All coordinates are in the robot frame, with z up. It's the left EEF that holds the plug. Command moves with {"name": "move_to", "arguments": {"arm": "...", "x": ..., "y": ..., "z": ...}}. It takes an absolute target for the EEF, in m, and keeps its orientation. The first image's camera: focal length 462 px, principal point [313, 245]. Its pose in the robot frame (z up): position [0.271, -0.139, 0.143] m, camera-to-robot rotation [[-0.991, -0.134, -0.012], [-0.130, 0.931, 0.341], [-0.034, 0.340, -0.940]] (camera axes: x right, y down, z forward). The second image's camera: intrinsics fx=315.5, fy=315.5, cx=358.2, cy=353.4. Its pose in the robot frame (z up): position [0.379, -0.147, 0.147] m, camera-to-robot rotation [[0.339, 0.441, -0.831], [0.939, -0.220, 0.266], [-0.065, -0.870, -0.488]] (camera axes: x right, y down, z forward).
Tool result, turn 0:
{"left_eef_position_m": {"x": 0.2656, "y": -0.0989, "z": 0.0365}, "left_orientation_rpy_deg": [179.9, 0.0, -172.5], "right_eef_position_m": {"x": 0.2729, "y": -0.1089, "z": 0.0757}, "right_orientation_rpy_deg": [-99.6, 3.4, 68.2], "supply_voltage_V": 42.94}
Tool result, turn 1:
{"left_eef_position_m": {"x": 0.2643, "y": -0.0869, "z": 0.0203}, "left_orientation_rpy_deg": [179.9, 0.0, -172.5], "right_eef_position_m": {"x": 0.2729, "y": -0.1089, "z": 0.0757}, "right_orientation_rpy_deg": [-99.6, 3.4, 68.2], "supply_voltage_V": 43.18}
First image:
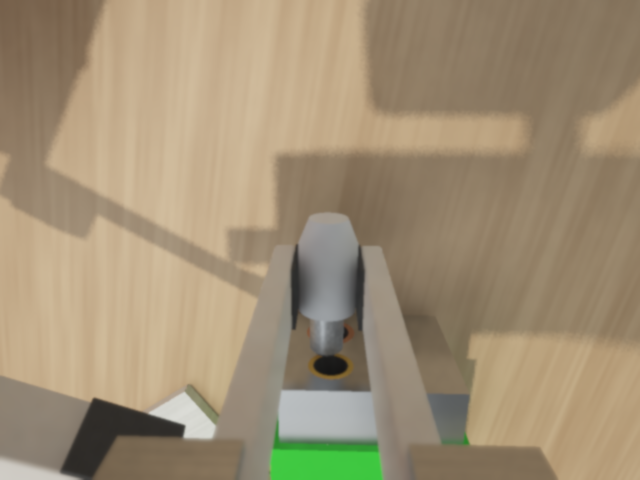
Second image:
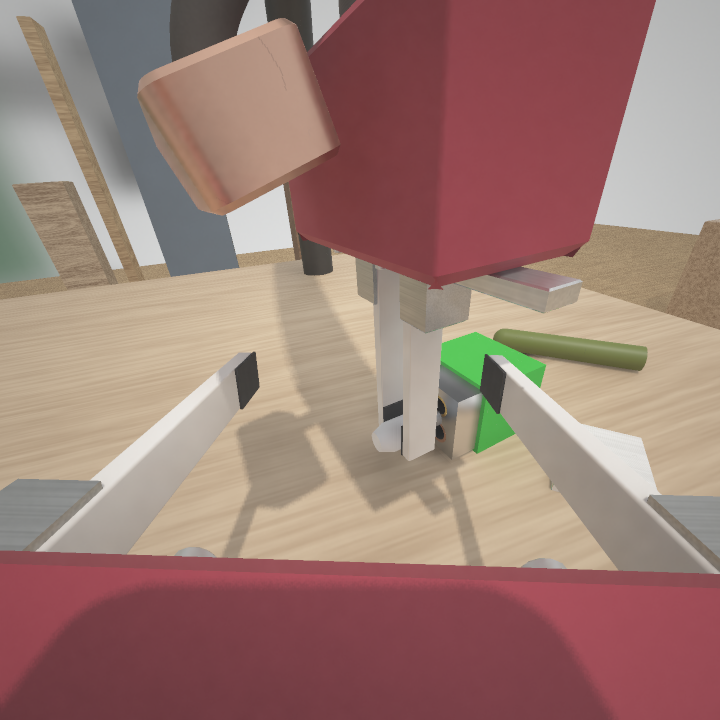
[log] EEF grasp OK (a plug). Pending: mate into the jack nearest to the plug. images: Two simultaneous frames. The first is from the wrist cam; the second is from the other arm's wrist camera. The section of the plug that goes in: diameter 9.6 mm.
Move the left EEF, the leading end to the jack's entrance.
{"name": "move_to", "arguments": {"arm": "left", "x": 0.2628, "y": -0.0857, "z": 0.0259}}

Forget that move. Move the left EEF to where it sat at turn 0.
{"name": "move_to", "arguments": {"arm": "left", "x": 0.2656, "y": -0.0989, "z": 0.0365}}
